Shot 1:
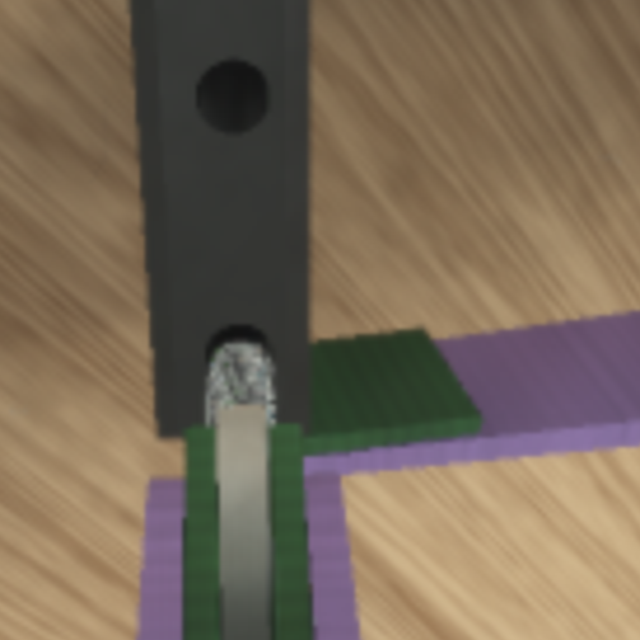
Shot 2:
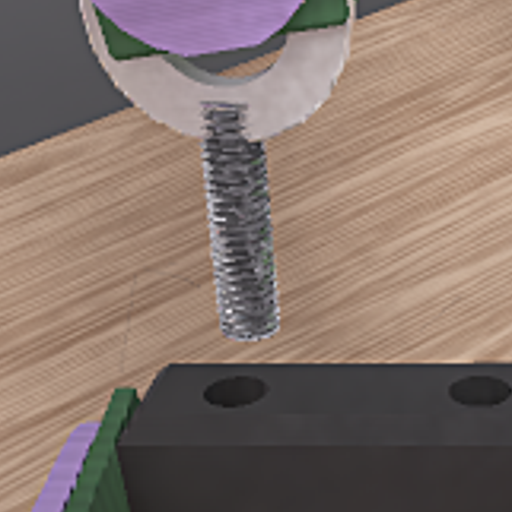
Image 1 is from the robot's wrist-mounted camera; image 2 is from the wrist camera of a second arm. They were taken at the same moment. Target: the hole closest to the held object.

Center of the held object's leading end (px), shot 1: (241, 369)
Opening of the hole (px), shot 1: (239, 354)
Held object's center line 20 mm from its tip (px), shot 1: (244, 483)
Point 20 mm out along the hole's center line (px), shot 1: (241, 468)
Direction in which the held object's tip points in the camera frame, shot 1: [0.00, -0.55, 0.83]
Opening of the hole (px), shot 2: (236, 391)
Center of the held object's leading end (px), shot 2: (250, 329)
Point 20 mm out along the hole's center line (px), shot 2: (208, 205)
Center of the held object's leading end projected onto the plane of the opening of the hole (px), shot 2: (259, 392)
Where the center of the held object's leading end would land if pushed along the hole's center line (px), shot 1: (240, 332)
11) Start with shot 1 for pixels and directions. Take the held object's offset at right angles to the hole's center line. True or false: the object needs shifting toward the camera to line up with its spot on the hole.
False
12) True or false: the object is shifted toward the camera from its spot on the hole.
True
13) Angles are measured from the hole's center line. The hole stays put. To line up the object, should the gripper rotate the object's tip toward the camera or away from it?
Rotate the tip 2° toward the camera.
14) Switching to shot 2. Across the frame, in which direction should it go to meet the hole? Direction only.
left
